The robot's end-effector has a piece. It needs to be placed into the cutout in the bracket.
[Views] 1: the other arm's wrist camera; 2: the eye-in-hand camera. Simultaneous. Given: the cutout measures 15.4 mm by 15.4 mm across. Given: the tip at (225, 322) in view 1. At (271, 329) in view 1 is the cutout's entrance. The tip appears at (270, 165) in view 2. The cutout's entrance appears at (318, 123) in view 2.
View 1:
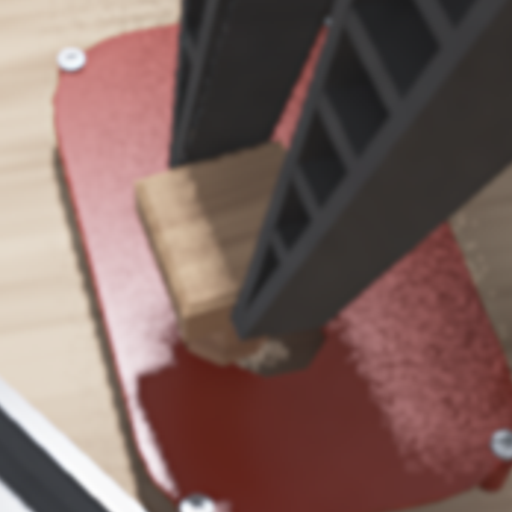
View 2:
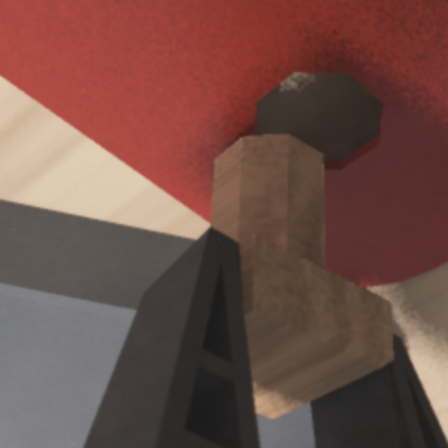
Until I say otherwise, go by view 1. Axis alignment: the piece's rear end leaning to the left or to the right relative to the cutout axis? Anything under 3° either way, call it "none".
none
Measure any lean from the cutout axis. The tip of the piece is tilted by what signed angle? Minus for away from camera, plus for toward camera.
-7°
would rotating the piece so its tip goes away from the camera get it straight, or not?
no
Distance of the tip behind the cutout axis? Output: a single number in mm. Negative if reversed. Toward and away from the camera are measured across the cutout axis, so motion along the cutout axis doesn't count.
-1.9
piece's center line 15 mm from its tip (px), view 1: (229, 274)
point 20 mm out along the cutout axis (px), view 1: (286, 250)
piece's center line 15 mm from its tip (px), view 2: (267, 265)
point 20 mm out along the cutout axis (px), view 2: (312, 245)
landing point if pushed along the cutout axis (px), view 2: (271, 148)
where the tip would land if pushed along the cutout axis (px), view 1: (223, 333)
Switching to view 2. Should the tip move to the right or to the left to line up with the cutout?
right
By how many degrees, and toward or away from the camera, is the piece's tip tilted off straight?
7 degrees, toward the camera.
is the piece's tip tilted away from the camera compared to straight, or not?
no
